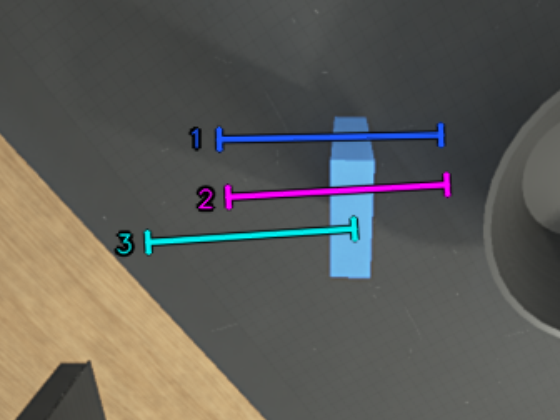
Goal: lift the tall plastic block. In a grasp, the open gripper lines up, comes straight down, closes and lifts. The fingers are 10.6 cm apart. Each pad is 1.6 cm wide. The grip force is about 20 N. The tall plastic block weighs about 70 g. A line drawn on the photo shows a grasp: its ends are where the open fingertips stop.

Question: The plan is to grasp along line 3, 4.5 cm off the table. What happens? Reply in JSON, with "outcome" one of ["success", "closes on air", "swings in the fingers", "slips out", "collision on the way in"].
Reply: {"outcome": "collision on the way in"}
